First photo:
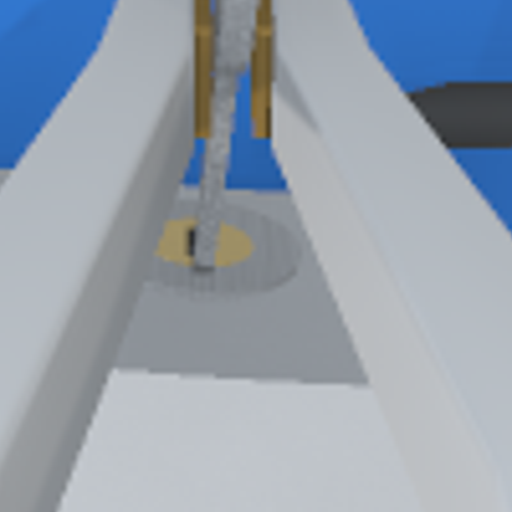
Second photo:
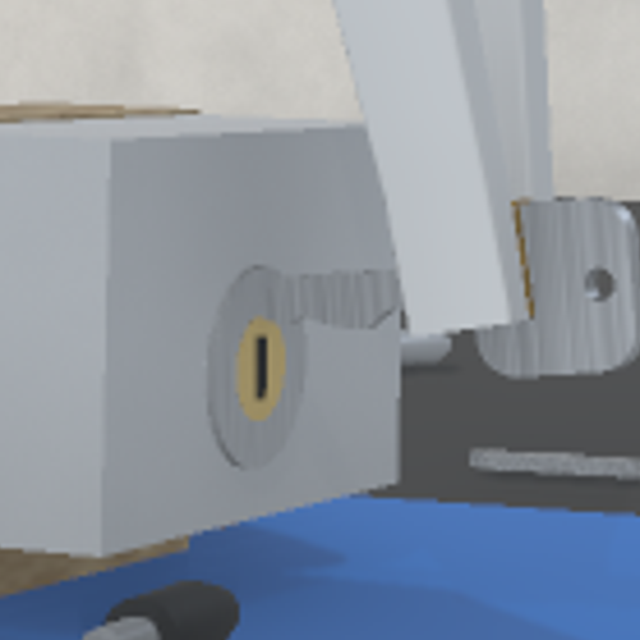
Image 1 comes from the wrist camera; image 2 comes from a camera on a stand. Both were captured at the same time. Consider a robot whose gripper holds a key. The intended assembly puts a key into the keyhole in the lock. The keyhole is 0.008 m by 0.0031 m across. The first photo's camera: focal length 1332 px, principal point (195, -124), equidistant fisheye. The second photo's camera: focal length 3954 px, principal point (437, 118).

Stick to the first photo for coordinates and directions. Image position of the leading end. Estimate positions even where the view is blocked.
(201, 268)
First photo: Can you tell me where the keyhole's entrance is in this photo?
(199, 242)
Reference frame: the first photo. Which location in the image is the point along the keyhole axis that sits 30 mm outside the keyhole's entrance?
(221, 11)
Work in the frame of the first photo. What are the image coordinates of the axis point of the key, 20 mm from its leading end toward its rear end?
(219, 121)
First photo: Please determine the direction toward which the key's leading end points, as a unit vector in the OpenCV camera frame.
[-0.10, 0.95, 0.31]
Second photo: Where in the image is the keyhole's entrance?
(260, 367)
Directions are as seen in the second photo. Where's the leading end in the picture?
(263, 307)
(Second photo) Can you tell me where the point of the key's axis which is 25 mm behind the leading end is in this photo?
(446, 295)
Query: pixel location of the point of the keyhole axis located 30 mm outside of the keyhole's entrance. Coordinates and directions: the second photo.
(482, 383)
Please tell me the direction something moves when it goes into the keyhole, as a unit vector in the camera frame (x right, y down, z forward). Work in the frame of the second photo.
[-0.91, -0.04, 0.41]
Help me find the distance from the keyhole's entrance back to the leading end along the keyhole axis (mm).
0
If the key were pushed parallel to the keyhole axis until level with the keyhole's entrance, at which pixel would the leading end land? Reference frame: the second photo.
(261, 307)
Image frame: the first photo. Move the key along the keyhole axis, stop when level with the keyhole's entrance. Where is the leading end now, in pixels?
(201, 270)
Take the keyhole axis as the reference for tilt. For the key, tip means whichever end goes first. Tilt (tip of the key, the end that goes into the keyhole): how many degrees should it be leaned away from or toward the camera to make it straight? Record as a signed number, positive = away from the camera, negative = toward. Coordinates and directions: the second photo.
-2°
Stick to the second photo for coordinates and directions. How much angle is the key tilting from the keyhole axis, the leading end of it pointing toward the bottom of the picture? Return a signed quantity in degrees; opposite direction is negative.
+7
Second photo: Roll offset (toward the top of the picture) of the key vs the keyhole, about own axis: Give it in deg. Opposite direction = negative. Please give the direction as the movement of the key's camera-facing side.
0
